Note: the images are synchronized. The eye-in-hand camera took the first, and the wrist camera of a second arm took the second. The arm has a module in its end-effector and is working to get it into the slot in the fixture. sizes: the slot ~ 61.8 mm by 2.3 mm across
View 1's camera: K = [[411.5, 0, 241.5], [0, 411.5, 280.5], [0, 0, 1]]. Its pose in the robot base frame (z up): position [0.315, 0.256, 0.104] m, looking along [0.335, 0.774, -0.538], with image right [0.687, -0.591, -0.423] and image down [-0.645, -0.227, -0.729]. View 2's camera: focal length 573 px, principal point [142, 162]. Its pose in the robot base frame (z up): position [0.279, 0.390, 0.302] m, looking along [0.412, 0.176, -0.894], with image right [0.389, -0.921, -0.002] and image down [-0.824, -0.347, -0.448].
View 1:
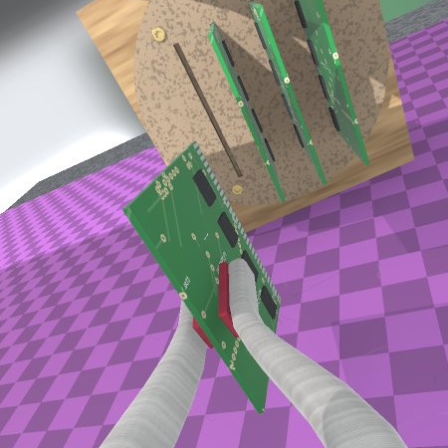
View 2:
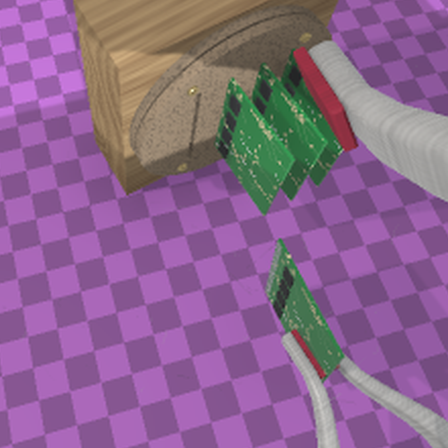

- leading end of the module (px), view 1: [240, 227]
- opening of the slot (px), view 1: [211, 116]
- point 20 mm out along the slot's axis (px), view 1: [210, 128]
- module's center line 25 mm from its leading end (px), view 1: [225, 265]
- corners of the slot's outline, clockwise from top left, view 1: [173, 45], [178, 43], [242, 175], [238, 177]
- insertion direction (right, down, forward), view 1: [-0.04, -0.58, 0.82]
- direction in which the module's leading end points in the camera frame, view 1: [0.16, -0.53, 0.83]
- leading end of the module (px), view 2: [272, 266]
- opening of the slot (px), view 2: [193, 129]
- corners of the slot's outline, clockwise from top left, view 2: [197, 94], [201, 92], [191, 157], [187, 159]
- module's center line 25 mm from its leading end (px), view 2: [297, 316]
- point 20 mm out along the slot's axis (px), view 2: [216, 162]
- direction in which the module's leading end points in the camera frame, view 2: [-0.33, -0.78, 0.53]
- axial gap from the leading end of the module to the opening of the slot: 70.2 mm
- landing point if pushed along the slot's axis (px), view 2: [193, 148]
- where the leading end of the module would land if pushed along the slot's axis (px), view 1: [234, 156]
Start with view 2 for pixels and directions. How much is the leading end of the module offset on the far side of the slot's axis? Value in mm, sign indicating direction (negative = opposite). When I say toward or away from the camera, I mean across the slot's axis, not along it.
20.1
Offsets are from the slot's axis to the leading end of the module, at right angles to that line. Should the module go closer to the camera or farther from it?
Closer
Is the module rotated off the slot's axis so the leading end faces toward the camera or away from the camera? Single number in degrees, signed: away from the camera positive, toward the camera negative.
10
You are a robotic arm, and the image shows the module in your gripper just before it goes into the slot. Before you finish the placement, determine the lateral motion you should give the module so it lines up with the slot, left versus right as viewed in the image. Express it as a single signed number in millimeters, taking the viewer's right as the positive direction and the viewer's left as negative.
+5.6 mm
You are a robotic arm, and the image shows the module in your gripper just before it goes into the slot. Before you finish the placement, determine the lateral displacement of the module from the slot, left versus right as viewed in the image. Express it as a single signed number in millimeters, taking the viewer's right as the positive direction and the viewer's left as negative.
-5.6 mm
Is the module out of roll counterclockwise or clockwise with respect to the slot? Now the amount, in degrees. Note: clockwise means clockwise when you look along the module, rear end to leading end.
counterclockwise, 2 deg
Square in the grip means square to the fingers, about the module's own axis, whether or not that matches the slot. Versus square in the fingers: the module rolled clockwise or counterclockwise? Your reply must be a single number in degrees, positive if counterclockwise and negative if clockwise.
-1
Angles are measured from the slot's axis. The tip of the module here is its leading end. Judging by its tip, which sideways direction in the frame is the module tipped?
Right
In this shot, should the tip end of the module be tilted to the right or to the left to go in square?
It should be tilted to the left.
